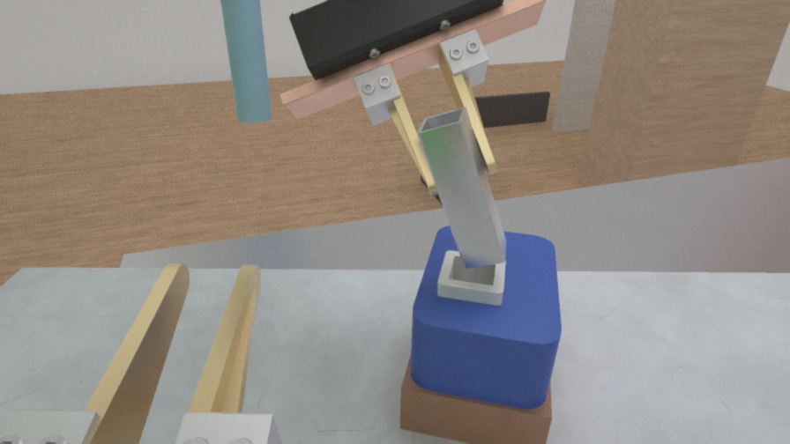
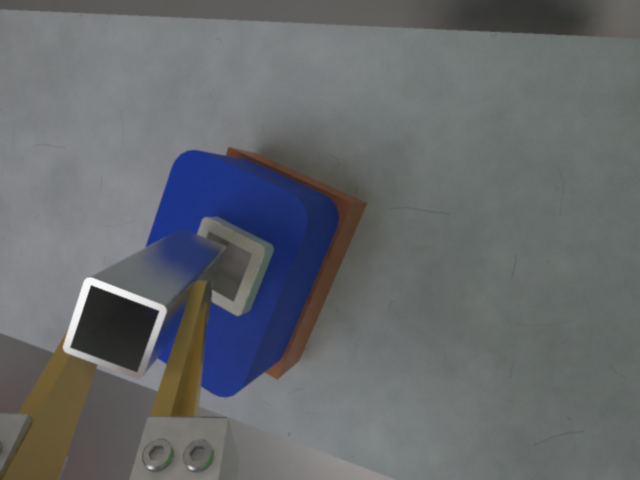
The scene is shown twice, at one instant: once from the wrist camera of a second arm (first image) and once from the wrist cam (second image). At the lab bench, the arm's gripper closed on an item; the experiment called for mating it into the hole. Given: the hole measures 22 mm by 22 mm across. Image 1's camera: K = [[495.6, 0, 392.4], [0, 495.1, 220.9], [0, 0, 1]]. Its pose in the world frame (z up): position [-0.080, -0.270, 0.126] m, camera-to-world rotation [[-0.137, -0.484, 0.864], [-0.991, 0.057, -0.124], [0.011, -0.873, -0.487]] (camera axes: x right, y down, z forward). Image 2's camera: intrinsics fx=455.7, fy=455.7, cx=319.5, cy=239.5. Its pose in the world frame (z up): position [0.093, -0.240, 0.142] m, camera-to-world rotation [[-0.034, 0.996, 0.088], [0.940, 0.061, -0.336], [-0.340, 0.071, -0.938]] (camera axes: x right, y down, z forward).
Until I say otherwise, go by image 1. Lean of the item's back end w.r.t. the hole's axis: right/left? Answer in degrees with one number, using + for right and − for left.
-21
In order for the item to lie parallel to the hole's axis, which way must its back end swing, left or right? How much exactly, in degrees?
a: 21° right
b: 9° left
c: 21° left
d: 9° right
a
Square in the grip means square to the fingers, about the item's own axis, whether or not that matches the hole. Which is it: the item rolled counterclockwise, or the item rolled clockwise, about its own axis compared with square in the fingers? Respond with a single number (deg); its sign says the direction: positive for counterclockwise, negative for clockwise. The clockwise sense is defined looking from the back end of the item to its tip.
-21
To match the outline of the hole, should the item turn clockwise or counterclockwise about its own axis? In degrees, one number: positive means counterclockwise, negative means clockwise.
0
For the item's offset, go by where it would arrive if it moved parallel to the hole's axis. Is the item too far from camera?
No
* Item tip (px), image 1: x=485, y=254
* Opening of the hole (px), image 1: x=473, y=269
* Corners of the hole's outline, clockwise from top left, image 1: x=454, y=255, x=496, y=261, x=493, y=285, x=448, y=279
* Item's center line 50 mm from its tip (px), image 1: x=456, y=164
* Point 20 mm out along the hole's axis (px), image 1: x=476, y=236
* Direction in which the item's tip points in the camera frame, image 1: [0.34, 0.84, 0.42]
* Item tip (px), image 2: x=195, y=260
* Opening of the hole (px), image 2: x=221, y=266
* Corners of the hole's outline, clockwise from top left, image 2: x=208, y=231, x=252, y=253, x=233, y=302, x=191, y=278
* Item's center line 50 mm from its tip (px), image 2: x=148, y=300
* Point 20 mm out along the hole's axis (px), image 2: x=191, y=273
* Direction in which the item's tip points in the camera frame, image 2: [0.00, -0.18, 0.98]
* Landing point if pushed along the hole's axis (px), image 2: x=212, y=257
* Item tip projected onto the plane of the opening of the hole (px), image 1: x=483, y=273
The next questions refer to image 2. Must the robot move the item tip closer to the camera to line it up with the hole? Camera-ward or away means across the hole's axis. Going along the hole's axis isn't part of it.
Yes
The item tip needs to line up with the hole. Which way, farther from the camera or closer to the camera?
Closer
